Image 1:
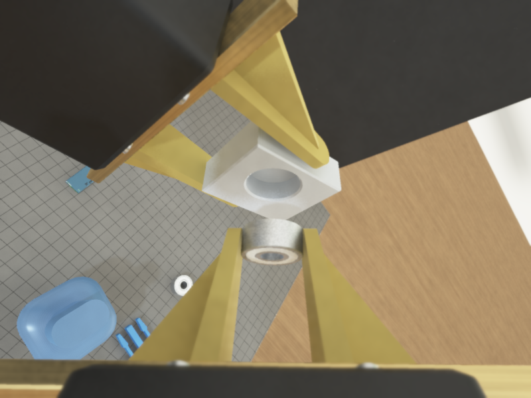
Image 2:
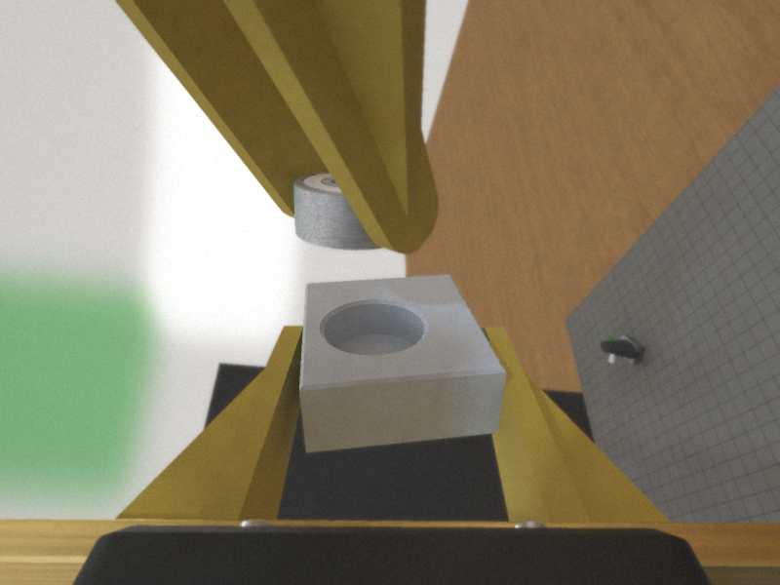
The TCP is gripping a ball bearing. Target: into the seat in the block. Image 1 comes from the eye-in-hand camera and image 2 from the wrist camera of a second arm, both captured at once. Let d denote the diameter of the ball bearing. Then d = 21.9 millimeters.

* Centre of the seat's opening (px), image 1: [273, 186]
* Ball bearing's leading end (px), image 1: [272, 230]
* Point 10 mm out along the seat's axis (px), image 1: [272, 206]
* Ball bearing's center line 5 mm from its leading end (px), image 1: [272, 244]
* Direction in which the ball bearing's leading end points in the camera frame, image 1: [0.03, -0.88, 0.48]
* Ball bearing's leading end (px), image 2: [351, 231]
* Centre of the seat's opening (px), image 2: [374, 324]
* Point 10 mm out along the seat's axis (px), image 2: [373, 284]
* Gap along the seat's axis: 23.5 mm
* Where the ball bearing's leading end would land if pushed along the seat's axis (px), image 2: [356, 333]
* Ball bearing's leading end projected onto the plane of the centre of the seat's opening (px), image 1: [273, 178]

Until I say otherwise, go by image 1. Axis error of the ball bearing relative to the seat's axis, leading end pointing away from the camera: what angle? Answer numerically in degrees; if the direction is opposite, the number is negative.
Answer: -4

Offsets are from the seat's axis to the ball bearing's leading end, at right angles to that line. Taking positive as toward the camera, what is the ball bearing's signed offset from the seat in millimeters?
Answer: +5.4 mm

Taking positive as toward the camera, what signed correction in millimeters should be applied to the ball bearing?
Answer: -5.4 mm

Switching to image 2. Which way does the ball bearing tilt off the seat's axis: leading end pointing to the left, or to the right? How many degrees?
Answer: 4° left
